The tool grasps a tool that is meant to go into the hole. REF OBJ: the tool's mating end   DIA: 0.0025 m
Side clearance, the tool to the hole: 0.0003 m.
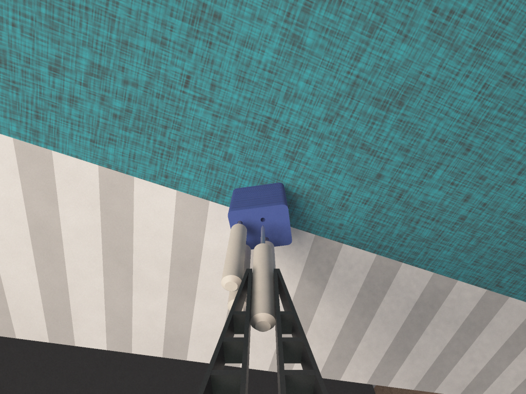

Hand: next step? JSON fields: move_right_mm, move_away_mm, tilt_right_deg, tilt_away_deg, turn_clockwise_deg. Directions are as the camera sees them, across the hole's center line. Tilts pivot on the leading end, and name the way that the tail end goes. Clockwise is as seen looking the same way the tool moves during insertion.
{"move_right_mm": 0.0, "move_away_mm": -0.1, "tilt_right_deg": 0, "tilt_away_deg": 0, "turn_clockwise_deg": 0}
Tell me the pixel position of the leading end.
[262, 225]
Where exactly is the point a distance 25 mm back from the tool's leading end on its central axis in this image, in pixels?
[262, 249]
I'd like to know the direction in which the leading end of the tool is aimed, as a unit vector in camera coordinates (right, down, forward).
[0.00, -0.43, 0.90]
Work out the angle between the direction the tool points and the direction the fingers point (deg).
0 deg
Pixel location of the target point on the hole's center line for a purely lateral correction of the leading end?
[262, 225]
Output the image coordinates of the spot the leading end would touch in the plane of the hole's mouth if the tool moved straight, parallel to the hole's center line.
[262, 219]
